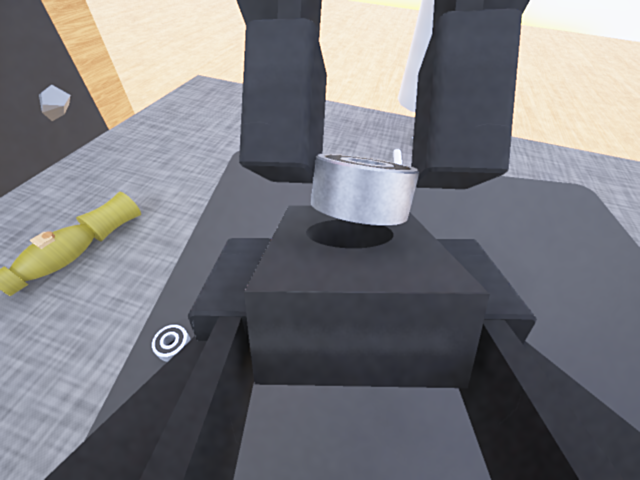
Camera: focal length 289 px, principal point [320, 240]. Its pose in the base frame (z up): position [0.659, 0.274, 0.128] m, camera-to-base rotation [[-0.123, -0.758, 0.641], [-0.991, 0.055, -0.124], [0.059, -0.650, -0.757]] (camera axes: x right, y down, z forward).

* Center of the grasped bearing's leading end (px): [358, 208]
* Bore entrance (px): [349, 231]
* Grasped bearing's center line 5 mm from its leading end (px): [363, 180]
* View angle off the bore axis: 70.6 degrees
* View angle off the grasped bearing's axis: 76.0 degrees
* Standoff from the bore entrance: 6 mm
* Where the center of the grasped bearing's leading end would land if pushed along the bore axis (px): [357, 241]
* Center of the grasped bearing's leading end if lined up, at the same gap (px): [350, 201]

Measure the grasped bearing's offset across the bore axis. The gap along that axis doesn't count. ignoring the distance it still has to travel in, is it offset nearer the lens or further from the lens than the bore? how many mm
nearer the lens, 5 mm

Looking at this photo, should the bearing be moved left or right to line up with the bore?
It should be moved left.

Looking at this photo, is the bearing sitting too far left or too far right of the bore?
It's sitting too far right.

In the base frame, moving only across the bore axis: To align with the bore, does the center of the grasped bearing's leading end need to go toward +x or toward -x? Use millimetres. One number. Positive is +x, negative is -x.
5

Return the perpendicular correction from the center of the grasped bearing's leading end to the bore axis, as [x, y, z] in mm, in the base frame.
[4.8, 0.2, -2.6]

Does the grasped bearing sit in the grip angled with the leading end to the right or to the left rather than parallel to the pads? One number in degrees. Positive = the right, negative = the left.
-6.8

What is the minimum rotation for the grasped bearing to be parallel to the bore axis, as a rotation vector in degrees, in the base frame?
[-7, 2, 4]

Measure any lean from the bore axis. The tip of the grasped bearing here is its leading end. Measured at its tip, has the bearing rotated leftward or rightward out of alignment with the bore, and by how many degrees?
Leftward, 7.8°

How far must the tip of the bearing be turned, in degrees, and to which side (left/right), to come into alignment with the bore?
7.8 degrees, right
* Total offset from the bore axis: 5 mm
